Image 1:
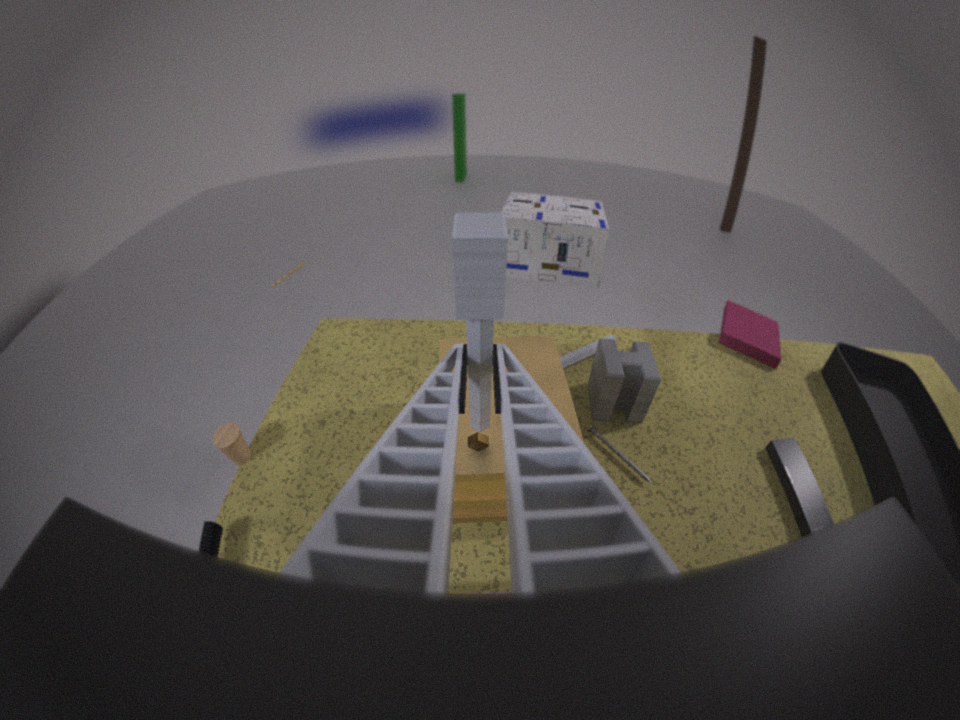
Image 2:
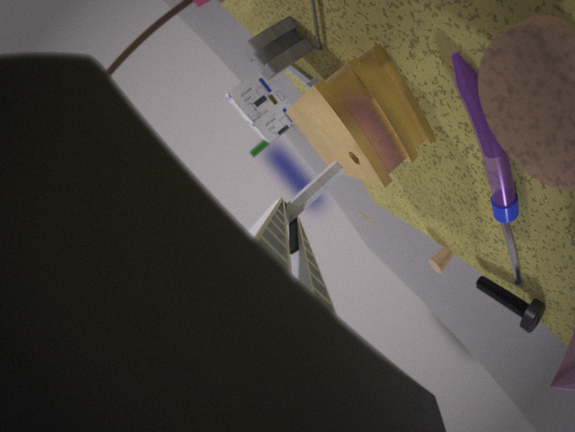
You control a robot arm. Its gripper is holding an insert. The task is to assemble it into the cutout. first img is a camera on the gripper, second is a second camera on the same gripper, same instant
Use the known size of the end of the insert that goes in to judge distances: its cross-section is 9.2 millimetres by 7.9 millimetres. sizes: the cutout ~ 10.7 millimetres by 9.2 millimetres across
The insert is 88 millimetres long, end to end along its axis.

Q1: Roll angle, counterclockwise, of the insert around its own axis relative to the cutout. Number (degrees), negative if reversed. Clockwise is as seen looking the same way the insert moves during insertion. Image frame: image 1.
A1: -2

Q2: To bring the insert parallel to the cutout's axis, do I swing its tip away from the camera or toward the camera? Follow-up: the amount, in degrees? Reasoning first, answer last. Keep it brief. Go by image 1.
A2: If it were straight, the insert would be seen about 39° from end-on
It's seen about 32° from end-on
Its tail end leans 39 - 32 = 7° toward the camera, so its tip points away from the camera
Final answer: Toward, 7°

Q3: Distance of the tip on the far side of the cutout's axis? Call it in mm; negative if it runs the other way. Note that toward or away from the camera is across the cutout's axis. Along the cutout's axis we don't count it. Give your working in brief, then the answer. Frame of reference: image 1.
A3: Image 1: tip at (479, 422), cutout at (478, 441)
Image 2: tip at (339, 166), cutout at (354, 158)
Let g be the gap along the axis, d the offset away from image 1's camera, and s the offset to the right in image 1
s ≈ 0.8 mm
In image 1 it looks 7.8 mm out along the axis: 0.59 g + 0.81 d = 7.8
In image 2 it looks 9.8 mm out along the axis: 0.95 g + 0.29 d - 0.11 s = 9.8
Solving: g = 9.6 mm, d = 2.6 mm
Final answer: 2.6
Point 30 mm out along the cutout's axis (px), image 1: (477, 393)
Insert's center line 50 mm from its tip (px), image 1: (479, 334)
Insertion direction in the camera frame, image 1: [0.01, 0.75, 0.66]
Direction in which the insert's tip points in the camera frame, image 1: [0.00, 0.67, 0.74]
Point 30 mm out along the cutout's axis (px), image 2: (314, 191)
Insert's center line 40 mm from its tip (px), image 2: (287, 213)
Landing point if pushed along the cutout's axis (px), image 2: (351, 156)
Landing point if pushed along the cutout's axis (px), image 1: (480, 436)
